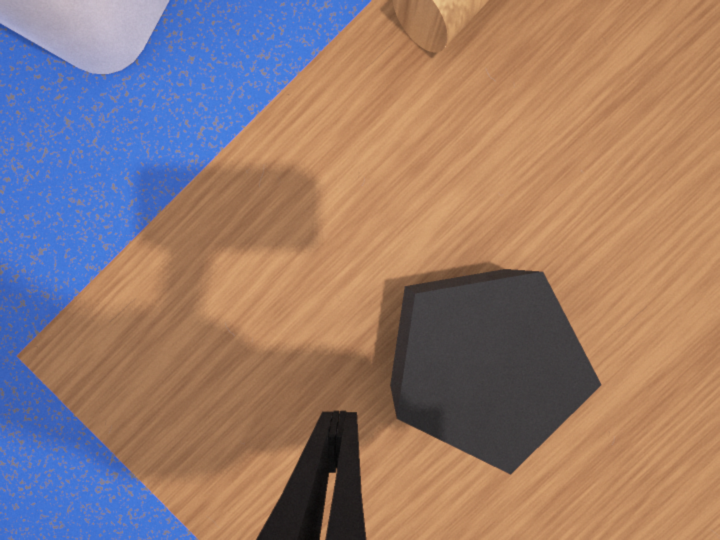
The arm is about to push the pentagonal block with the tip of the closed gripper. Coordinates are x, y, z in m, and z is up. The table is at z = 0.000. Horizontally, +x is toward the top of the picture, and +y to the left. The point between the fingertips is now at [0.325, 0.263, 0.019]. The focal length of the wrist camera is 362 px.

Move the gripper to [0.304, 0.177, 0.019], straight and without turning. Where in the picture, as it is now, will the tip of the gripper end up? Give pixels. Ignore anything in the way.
[560, 480]

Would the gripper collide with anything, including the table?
Yes

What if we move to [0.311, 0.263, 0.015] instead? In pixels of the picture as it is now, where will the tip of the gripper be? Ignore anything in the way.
[340, 455]

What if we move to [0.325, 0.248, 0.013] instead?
[376, 419]

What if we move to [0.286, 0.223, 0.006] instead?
[435, 503]
